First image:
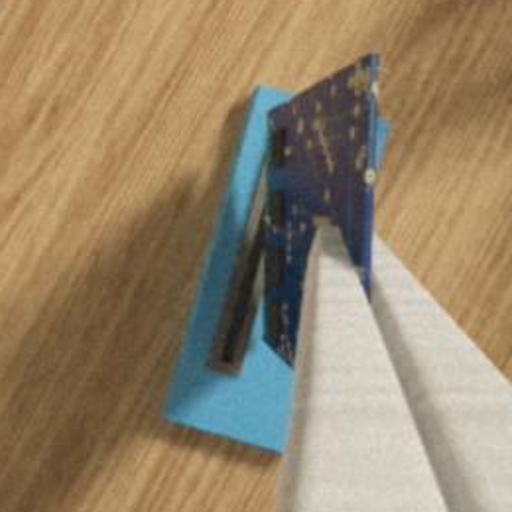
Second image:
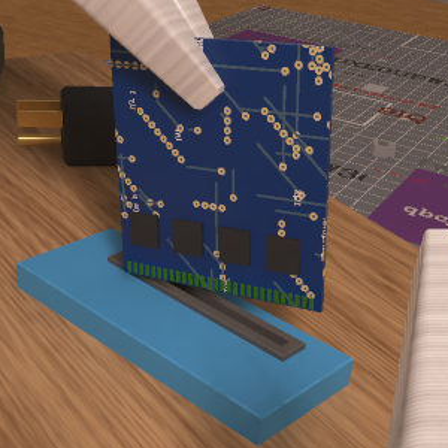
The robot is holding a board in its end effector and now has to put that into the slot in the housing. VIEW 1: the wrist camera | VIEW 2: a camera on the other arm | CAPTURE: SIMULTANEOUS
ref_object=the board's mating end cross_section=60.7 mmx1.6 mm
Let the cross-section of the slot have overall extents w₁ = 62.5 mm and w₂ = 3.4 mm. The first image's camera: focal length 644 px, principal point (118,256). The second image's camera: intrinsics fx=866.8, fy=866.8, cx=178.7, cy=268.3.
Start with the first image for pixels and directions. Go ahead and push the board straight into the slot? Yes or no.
No. Swing the board's tail end 7° toward the top of the picture, pivoting on its leading end. Twist it 16° clockwise, as seen from its tail end. Shift the board 2 mm to the left and 6 mm toward the bottom of the picture. Then slide it straight in.
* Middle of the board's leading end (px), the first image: (267,227)
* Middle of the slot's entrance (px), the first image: (256,251)
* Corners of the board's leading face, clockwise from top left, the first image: (266,115), (272,115), (268,336), (262,336)
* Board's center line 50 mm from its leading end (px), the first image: (328,240)
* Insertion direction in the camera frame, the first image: [-0.02, 0.03, 1.00]
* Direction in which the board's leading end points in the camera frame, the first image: [0.00, -0.09, 1.00]
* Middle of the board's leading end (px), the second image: (218,290)
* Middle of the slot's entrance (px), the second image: (200,296)
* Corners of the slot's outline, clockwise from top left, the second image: (122,256), (130,253), (289,341), (281,346)
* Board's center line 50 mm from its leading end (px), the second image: (216,114)
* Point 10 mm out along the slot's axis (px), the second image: (202,265)
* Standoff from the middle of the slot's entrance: 5 mm
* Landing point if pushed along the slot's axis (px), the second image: (216,305)
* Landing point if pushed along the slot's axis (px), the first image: (262,228)
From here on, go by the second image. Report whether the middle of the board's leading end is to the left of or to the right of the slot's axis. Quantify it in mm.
Right, 5 mm
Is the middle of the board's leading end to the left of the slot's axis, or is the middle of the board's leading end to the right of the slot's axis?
Right
